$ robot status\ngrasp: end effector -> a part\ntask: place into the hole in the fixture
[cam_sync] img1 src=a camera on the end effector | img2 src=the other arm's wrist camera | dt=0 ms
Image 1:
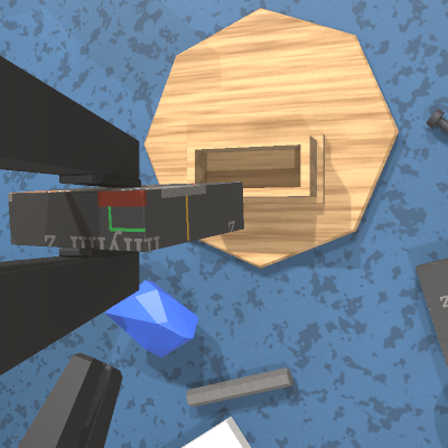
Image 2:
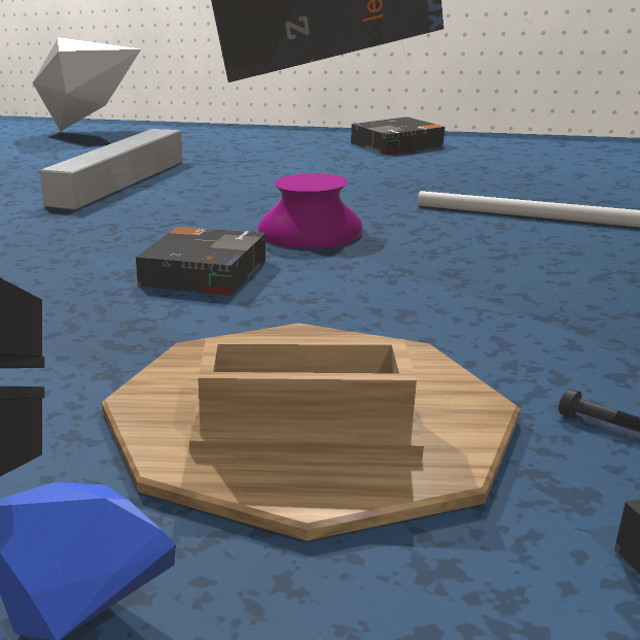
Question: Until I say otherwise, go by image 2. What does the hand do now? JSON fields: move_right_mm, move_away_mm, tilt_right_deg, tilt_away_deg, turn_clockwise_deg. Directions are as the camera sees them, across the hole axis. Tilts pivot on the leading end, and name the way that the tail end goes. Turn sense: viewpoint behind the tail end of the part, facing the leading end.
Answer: {"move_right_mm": -3.0, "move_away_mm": 12.7, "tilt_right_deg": 10, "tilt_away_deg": 6, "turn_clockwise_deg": 0}
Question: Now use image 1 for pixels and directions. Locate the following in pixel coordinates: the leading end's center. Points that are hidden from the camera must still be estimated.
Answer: (179,205)
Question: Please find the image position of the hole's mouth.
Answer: (245,167)
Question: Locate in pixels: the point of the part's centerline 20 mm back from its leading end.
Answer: (120,213)
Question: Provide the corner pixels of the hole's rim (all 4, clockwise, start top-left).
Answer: (194,149), (300,144), (300,187), (194,189)
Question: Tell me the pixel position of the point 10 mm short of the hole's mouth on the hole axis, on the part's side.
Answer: (235,165)
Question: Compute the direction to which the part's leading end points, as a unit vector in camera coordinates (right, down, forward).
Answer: [0.54, -0.09, 0.84]
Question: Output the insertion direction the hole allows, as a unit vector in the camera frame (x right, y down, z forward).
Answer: [0.37, 0.00, 0.93]
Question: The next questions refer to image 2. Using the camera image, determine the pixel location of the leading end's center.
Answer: (330,50)
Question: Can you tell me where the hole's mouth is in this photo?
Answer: (303,358)
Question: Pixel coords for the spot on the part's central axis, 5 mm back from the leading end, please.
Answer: (325,16)
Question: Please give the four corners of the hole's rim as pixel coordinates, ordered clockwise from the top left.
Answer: (217,344), (391,344), (399,373), (213,371)
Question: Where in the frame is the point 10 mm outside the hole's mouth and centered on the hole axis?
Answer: (304,310)
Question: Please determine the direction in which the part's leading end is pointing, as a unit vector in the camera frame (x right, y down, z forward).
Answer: [0.27, 0.84, 0.48]
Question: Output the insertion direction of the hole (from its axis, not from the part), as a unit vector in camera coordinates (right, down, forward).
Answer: [0.07, 0.89, 0.44]
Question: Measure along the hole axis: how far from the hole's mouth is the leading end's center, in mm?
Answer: 58 mm
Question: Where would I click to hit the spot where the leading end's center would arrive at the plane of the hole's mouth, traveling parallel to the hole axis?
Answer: (319,388)
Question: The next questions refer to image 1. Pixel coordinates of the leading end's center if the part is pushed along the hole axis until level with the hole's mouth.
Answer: (253,208)
